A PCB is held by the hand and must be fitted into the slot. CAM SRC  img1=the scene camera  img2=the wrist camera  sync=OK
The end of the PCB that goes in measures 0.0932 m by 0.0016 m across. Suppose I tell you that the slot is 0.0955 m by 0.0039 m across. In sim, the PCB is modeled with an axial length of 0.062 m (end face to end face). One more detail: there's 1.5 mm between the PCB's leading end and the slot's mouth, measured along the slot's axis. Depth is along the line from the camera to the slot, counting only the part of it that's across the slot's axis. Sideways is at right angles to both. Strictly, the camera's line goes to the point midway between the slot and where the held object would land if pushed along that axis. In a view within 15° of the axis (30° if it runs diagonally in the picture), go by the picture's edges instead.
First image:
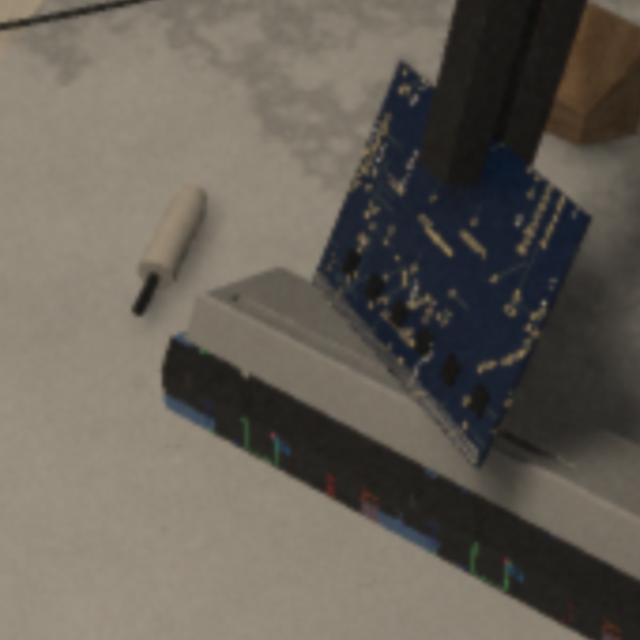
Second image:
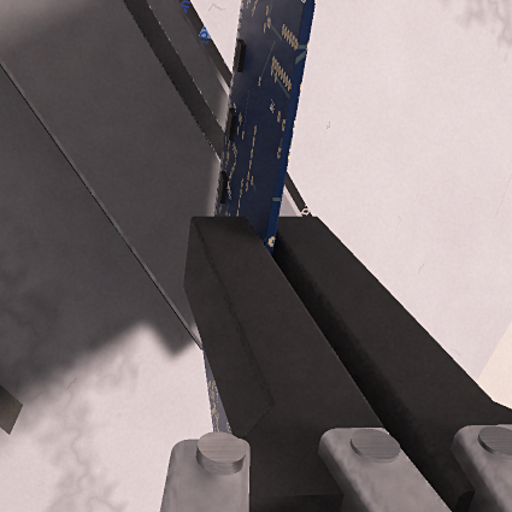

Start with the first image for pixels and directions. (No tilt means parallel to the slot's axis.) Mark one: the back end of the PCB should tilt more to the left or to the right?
left
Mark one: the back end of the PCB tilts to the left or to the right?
right
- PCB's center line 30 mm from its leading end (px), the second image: (240, 203)
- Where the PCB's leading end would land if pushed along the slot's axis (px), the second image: (223, 150)
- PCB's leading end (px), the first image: (389, 368)
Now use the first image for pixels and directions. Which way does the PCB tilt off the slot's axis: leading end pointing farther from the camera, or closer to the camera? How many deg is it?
Closer, 3°
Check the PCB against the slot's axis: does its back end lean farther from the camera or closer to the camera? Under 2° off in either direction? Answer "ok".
Farther
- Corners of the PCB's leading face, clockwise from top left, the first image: (314, 286), (320, 287), (476, 464), (470, 463)
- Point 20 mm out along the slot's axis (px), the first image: (421, 304)
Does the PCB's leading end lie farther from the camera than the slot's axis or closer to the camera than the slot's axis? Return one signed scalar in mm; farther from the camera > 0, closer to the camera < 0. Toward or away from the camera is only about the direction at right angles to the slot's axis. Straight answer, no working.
1.1
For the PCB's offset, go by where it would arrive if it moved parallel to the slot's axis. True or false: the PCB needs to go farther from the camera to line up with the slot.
False
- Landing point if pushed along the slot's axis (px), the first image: (387, 374)
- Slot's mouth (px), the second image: (218, 141)
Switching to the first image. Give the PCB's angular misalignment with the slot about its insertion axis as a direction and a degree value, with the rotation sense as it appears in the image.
clockwise 36 deg
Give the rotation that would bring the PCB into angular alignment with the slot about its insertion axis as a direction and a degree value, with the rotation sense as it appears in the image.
anticlockwise 36 deg
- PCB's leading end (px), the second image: (225, 152)
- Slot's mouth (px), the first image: (396, 379)
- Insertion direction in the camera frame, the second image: [-0.01, -0.48, 0.88]
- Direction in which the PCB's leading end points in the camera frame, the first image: [-0.35, 0.88, 0.32]
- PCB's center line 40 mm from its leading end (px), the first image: (452, 219)
